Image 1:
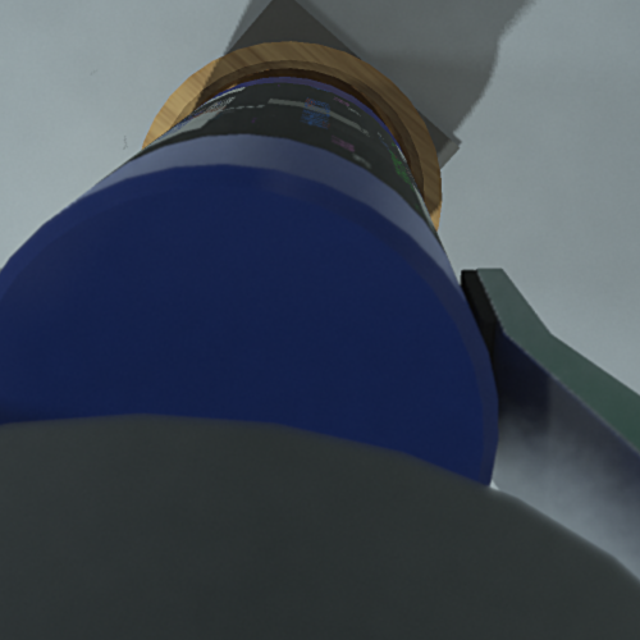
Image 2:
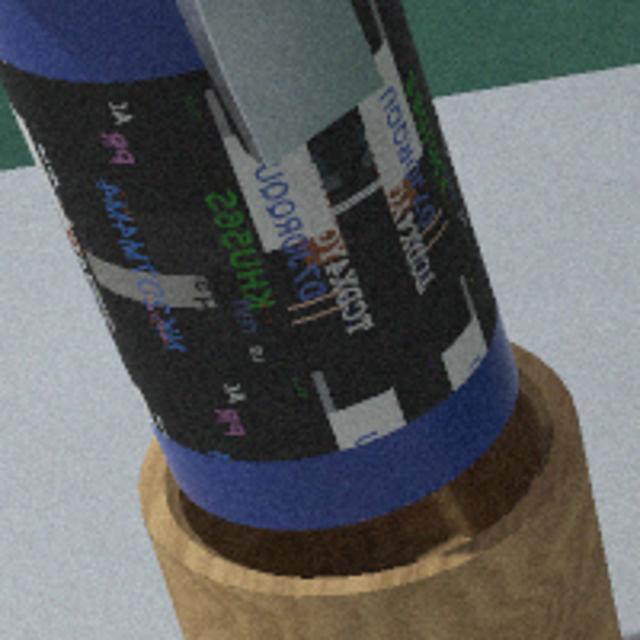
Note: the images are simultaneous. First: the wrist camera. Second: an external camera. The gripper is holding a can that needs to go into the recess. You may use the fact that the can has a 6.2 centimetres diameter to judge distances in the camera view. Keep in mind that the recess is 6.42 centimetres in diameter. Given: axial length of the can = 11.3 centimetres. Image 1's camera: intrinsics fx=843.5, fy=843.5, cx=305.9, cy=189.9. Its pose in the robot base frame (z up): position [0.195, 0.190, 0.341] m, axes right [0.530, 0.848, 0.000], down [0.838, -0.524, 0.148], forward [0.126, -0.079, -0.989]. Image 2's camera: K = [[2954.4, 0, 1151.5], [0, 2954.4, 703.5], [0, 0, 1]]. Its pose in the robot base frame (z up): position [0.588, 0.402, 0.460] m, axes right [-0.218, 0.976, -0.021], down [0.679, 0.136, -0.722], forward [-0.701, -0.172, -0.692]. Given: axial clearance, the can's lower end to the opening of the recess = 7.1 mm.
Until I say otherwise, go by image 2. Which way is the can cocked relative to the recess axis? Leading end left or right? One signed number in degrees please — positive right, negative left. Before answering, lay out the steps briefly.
Leading end at [347, 420]
50 mm back along its center line: [259, 185]
If it were straight, that would be at [283, 180]
The difference has a component of 24.5 px left
At about 6.27 px/mm, that's 24.5 / 6.27 = 3.9 mm
Its back end leans asin(3.9 / 50) = 4° that way, so its leading end points right
Answer: 4

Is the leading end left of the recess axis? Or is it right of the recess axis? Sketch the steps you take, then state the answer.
Leading end at [347, 420], recess at [360, 451]
Gap along the axis ≈ 7.1 mm
Pushed straight in, it lands at [355, 451]
Its miss has a component of 4.7 px left
Scale that way ≈ 5.79 px/mm
Offset = 4.7 / 5.79 = 0.8 mm
Answer: left

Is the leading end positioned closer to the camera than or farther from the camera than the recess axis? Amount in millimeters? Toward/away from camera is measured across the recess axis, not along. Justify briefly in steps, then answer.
Leading end at [347, 420], recess at [360, 451]
Gap along the axis ≈ 7.1 mm
Pushed straight in, it lands at [355, 451]
Its miss has a component of 1.4 px farther from the camera
Scale that way ≈ 3.42 px/mm
Offset = 1.4 / 3.42 = 0.4 mm
Answer: farther, 0.4 mm
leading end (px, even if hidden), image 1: [284, 204]
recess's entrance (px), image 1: [288, 197]
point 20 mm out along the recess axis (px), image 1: [286, 211]
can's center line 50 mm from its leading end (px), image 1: [268, 267]
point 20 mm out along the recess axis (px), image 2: [336, 361]
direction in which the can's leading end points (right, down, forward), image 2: [0.10, 0.70, 0.71]
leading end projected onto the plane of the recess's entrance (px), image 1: [285, 199]
